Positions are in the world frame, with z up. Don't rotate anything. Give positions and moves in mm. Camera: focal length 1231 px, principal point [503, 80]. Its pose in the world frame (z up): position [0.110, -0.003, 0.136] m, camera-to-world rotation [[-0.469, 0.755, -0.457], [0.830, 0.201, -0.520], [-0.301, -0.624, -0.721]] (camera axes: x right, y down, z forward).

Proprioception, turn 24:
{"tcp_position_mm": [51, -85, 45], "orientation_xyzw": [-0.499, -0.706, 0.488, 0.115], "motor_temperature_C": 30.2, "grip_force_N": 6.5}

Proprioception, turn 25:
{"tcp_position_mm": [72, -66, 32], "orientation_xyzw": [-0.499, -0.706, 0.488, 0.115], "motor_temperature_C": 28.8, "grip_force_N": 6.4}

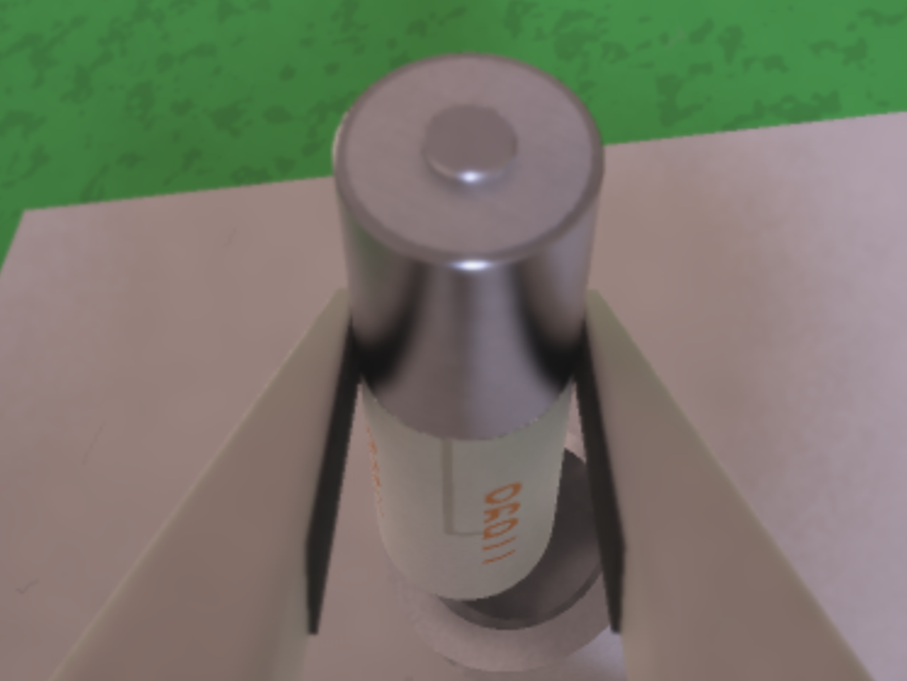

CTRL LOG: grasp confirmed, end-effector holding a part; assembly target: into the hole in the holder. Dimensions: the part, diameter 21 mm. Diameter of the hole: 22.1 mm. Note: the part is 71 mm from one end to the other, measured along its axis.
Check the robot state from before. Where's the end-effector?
[72, -66, 32]
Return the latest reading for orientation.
[-0.499, -0.706, 0.488, 0.115]
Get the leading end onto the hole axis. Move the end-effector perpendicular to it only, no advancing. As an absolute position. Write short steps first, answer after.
Now at [72, -66, 32]
Move by [-2, 4, 0]
x: 72 - 2 = 70
y: -66 + 4 = -62
z: 32 + 0 = 32
Answer: [70, -62, 32]
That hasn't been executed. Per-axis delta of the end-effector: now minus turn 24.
[21, 19, -13]
